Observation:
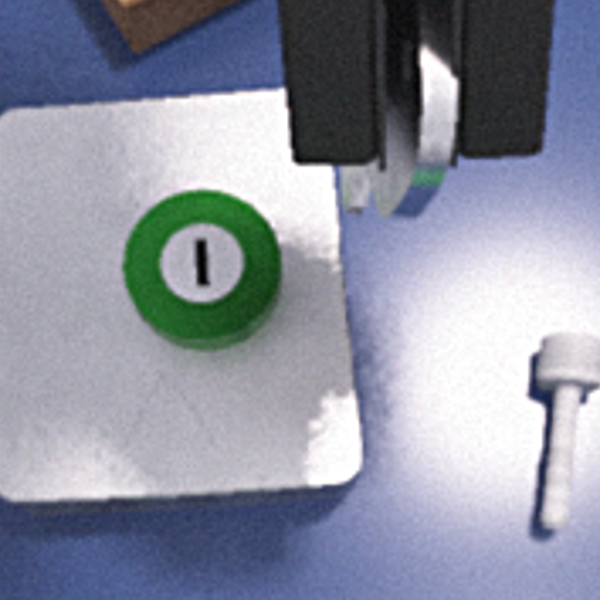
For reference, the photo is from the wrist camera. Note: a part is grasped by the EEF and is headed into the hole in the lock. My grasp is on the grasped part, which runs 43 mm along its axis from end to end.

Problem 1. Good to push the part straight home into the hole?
Not yet. Tilt the part's rear end 9° left and 3° to the far side, pivoting on its leading end. Twist it 3° counterclockwise, as seen from its rear end. Move the part 22.6 mm left and 17.3 mm to the far side. Then guide it straight in.

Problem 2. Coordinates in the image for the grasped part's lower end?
[348, 193]

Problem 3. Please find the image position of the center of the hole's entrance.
[201, 262]

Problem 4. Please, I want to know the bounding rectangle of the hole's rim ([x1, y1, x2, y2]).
[194, 238, 209, 287]

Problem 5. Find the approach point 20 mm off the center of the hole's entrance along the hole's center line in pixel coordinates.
[191, 225]

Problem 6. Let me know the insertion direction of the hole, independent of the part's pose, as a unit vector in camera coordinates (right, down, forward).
[-0.01, 0.51, 0.86]

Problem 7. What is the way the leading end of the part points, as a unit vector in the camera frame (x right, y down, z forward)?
[-0.17, 0.48, 0.86]

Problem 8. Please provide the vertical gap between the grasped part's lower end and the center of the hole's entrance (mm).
71.8 mm

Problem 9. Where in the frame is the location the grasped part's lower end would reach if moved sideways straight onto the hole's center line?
[154, 89]
